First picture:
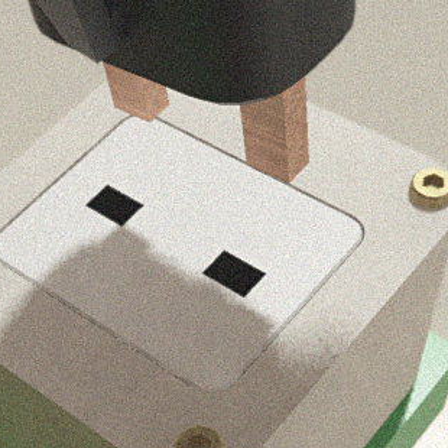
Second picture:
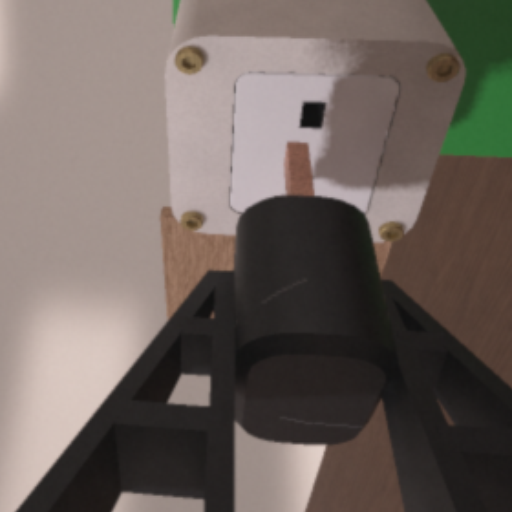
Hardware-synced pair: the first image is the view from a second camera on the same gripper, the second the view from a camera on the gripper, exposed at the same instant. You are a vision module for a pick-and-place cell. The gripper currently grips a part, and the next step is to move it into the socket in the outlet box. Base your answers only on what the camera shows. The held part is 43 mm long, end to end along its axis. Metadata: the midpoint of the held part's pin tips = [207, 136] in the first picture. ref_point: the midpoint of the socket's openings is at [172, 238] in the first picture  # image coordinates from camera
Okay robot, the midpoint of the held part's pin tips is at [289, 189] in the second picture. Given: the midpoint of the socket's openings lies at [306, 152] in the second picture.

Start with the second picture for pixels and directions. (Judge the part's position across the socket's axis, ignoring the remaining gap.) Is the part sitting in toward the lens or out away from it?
in
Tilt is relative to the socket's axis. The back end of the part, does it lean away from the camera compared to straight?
Yes
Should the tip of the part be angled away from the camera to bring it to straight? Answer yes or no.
yes
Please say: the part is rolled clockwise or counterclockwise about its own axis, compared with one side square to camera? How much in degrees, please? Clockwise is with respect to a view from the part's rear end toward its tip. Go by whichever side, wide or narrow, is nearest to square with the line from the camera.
9 deg clockwise
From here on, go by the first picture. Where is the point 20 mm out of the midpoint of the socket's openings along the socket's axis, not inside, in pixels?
[156, 127]
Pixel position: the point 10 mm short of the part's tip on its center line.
[196, 69]
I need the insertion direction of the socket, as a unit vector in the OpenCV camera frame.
[0.11, 0.50, 0.86]
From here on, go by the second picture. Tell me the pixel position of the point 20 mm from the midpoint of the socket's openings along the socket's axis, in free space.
[315, 215]
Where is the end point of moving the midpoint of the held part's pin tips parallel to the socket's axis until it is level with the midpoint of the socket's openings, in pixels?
[285, 140]
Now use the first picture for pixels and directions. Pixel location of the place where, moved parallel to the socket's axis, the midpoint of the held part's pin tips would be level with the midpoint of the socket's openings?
[214, 225]
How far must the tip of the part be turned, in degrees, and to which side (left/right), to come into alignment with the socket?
4 degrees, left
